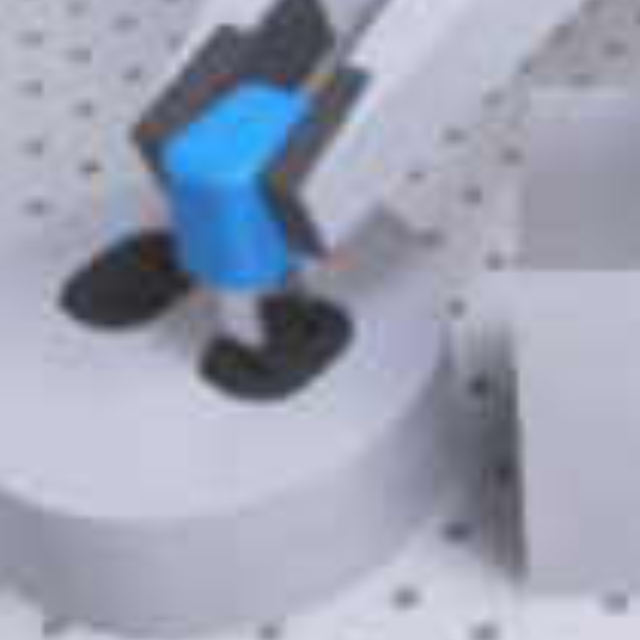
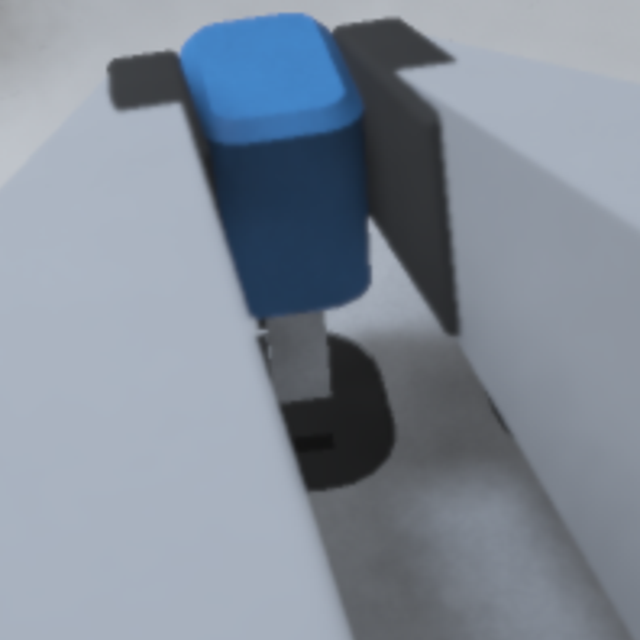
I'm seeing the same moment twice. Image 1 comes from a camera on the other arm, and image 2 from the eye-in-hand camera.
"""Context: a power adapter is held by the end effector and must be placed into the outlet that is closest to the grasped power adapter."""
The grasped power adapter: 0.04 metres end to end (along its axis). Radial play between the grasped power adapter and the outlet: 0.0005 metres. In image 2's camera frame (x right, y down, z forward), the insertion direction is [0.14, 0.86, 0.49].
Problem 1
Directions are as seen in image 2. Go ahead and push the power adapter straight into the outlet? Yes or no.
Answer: No. Roll the power adapter 3° clockwise, as seen from its top. Then guide it straight in.
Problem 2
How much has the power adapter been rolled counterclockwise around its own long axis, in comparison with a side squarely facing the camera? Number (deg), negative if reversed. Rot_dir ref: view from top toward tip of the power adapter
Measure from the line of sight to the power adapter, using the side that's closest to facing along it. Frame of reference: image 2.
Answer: 6
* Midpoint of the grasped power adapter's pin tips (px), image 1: [270, 317]
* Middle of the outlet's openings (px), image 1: [277, 345]
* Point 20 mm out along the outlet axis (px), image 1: [262, 256]
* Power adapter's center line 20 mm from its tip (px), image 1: [255, 225]
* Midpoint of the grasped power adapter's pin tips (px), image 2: [292, 360]
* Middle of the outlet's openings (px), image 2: [296, 405]
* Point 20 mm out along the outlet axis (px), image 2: [284, 272]
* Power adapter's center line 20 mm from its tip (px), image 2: [279, 220]
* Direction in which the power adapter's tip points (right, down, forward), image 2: [0.14, 0.86, 0.49]
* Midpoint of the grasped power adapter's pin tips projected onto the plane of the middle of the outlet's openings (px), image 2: [296, 403]
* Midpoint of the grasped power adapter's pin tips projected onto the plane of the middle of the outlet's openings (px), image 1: [275, 346]
